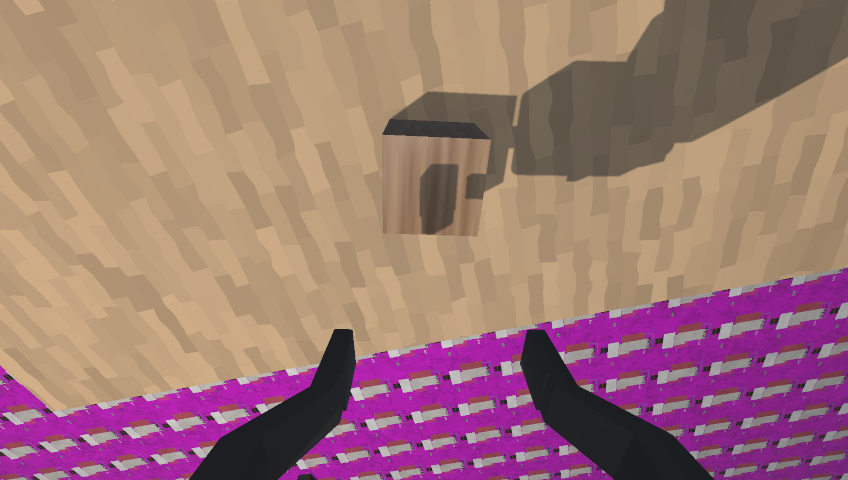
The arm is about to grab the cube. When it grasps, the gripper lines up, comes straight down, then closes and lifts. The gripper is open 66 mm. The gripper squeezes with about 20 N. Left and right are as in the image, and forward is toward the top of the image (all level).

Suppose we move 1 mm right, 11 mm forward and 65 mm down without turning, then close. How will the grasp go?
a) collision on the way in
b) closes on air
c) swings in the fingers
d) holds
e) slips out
b

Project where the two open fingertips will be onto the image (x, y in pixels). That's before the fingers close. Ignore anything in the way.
(374, 243) and (494, 244)
